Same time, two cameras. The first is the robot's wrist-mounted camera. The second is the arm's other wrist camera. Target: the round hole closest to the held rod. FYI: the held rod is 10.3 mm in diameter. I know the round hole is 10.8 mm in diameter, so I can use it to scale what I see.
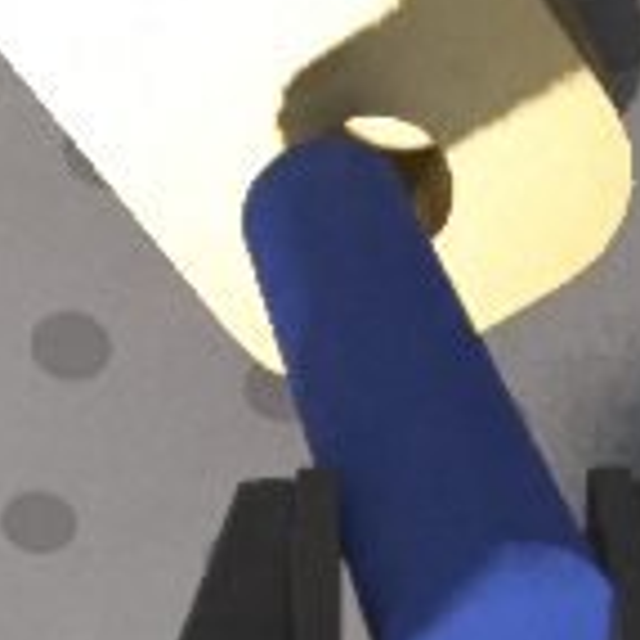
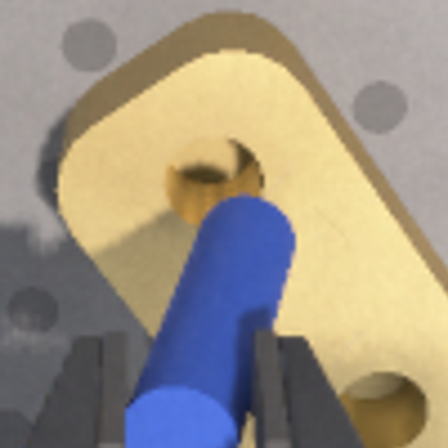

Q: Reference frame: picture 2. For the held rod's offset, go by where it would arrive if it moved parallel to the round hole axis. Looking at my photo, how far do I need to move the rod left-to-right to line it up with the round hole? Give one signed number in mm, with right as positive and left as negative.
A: -3.0 mm

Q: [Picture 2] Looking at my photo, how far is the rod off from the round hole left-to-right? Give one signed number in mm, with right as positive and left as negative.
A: +3.0 mm

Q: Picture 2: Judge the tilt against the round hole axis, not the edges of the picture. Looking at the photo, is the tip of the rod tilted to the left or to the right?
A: To the right.

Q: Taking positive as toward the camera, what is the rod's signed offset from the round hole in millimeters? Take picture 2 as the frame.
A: -3.1 mm
